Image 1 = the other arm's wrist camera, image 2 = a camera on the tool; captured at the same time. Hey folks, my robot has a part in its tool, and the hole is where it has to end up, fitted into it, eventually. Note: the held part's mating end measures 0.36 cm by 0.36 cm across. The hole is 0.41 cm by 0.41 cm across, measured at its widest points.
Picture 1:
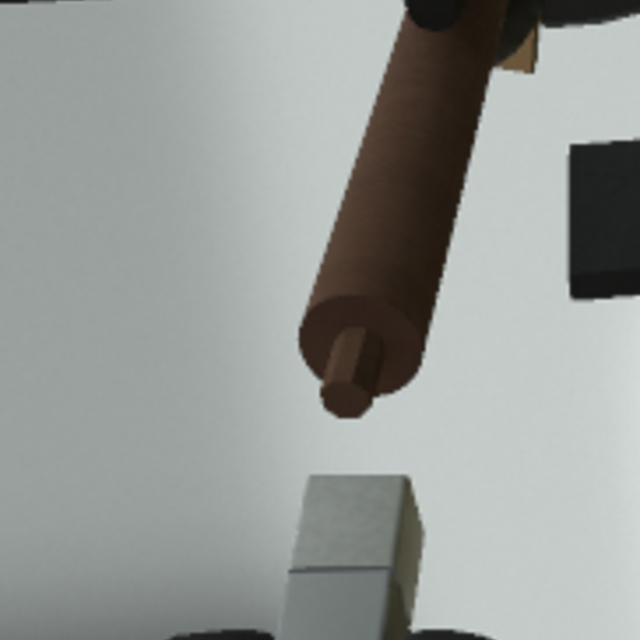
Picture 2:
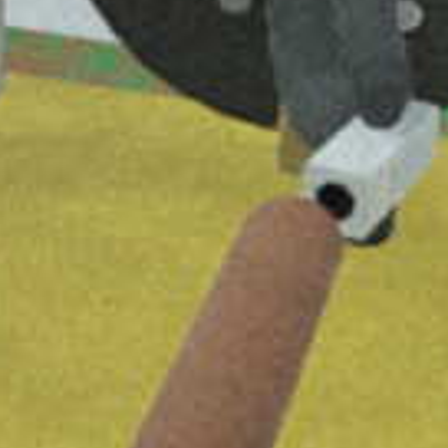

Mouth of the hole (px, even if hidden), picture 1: (366, 507)
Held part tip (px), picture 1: (345, 400)
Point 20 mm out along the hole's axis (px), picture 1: (401, 303)
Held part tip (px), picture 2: (305, 213)
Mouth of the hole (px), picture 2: (334, 201)
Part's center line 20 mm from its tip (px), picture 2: (265, 306)
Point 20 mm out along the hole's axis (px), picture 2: (258, 279)
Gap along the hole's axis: 11 mm
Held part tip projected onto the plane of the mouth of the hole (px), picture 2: (344, 175)
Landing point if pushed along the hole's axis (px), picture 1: (324, 514)
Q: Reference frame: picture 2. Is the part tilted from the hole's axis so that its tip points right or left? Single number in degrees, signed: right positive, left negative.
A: -11.1
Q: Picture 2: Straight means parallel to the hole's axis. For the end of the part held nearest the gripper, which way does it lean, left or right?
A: right
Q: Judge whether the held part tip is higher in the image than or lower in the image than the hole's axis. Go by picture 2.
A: Higher
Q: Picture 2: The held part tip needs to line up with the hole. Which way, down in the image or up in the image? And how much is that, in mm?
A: 3 mm down
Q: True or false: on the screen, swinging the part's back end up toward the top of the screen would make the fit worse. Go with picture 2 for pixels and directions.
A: False
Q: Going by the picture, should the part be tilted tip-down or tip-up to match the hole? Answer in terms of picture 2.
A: tip-down
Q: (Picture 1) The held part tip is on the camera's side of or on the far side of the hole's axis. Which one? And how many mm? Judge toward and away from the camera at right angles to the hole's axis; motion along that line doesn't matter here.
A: 2 mm to the far side
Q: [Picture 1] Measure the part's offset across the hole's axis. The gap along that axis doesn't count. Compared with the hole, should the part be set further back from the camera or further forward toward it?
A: Further forward
